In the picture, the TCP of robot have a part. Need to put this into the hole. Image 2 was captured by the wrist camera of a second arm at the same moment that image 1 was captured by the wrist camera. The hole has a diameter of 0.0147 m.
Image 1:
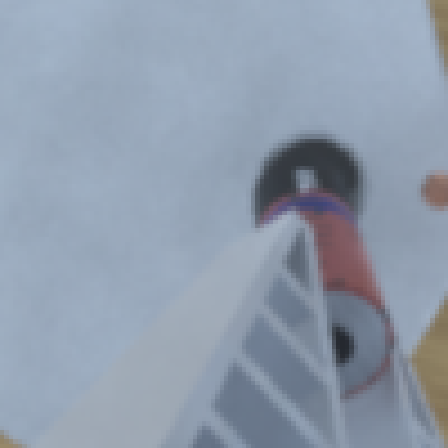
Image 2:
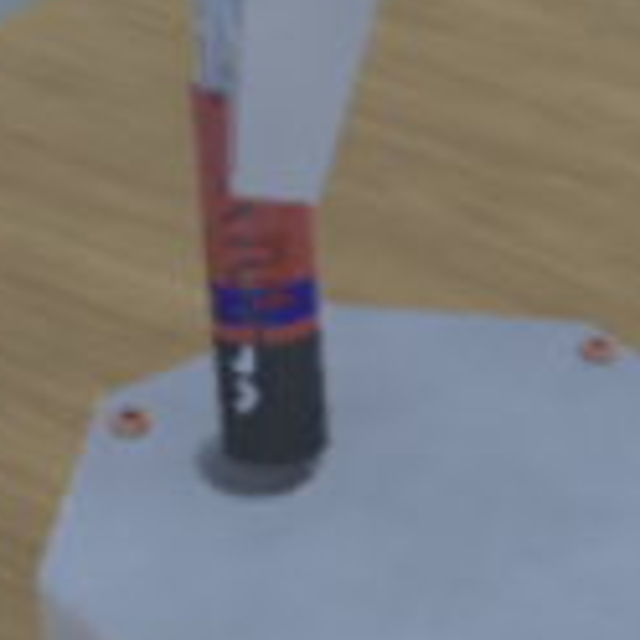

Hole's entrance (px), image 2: (258,460)
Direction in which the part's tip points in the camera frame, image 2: [0.03, 0.90, 0.43]
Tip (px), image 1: (299,197)
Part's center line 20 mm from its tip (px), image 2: (264,306)
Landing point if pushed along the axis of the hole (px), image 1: (300,195)
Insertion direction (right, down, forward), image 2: [-0.04, 0.79, 0.62]

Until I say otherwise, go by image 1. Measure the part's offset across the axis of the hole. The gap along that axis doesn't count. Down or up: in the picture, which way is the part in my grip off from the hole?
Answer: down

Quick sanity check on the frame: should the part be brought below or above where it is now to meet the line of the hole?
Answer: Above

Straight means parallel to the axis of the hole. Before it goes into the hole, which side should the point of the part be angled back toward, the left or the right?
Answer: It should be angled back toward the right.

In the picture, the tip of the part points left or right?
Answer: left
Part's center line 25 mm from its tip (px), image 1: (313,259)
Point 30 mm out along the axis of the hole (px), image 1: (299,219)
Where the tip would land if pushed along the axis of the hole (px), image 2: (276,458)
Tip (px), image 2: (276,448)
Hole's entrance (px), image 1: (313,186)
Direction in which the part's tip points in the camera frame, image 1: [-0.08, -0.28, 0.96]

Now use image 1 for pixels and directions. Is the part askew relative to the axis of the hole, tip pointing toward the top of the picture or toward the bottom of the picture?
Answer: Up

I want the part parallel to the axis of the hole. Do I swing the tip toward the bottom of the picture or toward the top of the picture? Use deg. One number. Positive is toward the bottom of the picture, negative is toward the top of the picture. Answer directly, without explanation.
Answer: 11
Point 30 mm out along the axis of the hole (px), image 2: (252,267)
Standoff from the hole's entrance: 1.7 mm
